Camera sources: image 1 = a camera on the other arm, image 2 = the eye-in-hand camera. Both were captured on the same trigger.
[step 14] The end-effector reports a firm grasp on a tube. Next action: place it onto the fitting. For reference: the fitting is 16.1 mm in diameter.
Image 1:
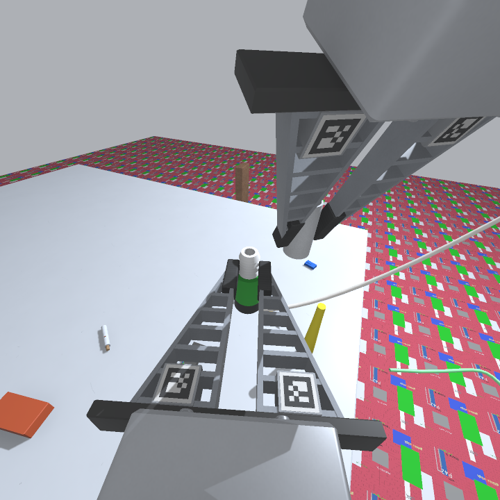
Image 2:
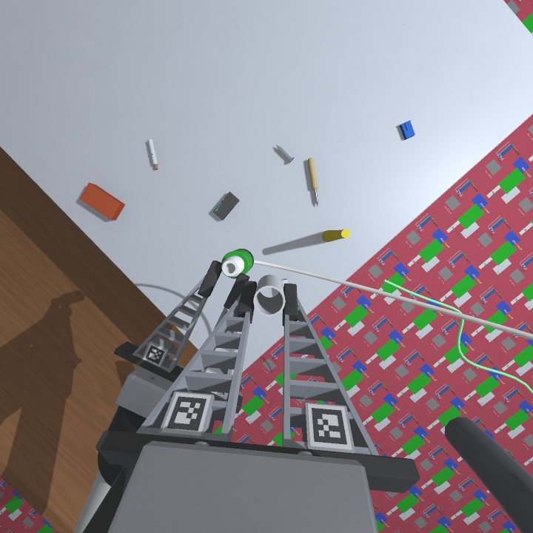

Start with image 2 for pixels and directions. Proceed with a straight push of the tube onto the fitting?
No. Shift the tube 30.6 mm left and 13.8 mm toward the top of the picture. Then guide it straight on.
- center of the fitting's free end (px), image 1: (249, 251)
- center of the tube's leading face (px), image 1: (295, 251)
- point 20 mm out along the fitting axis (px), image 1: (250, 229)
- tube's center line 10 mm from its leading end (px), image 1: (298, 240)
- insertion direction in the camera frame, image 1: [-0.03, 0.77, 0.64]
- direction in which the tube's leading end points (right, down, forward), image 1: [-0.06, 0.77, 0.63]
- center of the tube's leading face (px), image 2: (269, 286)
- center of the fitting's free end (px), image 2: (230, 268)
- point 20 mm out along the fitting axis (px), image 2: (224, 272)
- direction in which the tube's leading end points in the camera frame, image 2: [0.02, -0.13, 0.99]
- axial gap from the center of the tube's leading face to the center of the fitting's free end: 2.4 mm
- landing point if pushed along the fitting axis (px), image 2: (269, 286)
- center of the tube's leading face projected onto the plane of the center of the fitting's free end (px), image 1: (295, 253)
